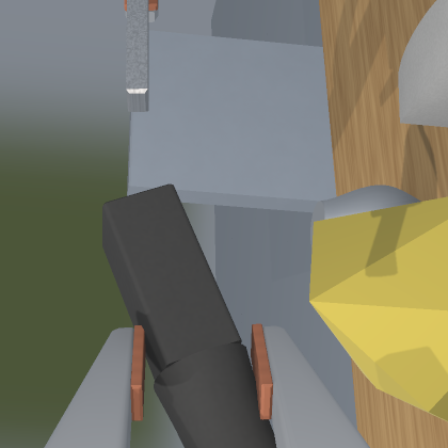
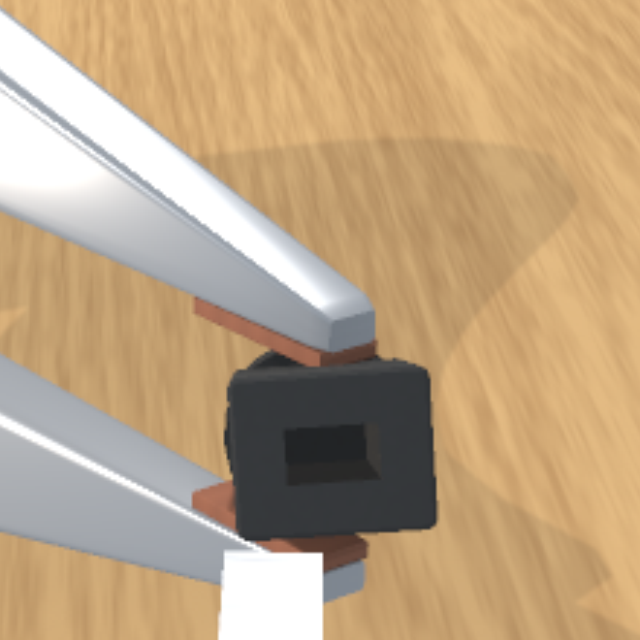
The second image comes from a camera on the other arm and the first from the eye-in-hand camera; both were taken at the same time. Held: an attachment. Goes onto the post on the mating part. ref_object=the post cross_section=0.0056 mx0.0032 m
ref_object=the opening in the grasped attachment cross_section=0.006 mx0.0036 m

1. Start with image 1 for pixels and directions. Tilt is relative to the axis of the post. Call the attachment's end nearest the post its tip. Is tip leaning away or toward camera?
away
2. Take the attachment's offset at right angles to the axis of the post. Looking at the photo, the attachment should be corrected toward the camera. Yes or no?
Yes
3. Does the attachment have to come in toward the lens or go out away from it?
in
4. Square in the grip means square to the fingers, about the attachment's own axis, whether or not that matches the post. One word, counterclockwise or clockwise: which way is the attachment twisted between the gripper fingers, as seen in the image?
clockwise
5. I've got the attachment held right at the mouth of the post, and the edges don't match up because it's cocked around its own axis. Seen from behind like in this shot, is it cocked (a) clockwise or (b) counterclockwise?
a
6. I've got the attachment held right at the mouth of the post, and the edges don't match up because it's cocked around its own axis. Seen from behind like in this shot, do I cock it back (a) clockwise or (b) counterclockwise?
b
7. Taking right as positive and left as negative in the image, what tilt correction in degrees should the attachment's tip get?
20°
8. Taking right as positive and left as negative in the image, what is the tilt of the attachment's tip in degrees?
-20°
